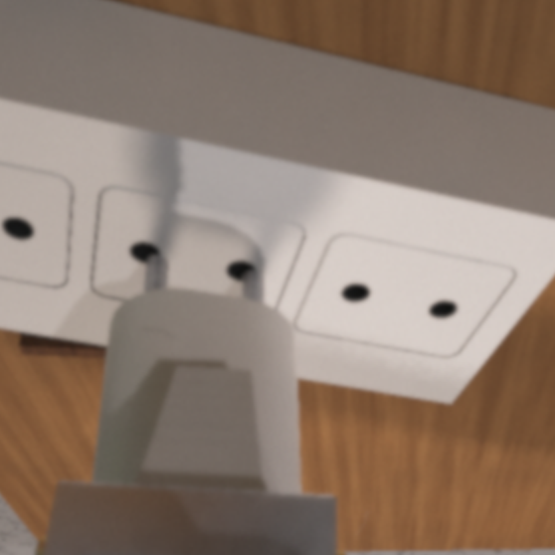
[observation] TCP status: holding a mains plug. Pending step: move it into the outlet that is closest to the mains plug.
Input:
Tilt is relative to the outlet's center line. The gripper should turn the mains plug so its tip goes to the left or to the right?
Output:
So the tip goes to the right.
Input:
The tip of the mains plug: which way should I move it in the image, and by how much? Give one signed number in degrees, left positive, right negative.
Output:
-2°
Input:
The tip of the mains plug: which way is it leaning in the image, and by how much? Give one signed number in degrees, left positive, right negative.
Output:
2°
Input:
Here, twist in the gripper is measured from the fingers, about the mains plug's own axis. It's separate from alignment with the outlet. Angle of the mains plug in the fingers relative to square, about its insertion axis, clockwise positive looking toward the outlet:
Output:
+11°
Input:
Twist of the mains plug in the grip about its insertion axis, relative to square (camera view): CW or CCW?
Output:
CW
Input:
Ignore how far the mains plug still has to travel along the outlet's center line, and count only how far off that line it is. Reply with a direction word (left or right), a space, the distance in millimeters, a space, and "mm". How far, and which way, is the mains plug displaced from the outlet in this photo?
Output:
right 2.6 mm
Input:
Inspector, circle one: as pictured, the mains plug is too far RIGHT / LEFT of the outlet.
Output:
Right
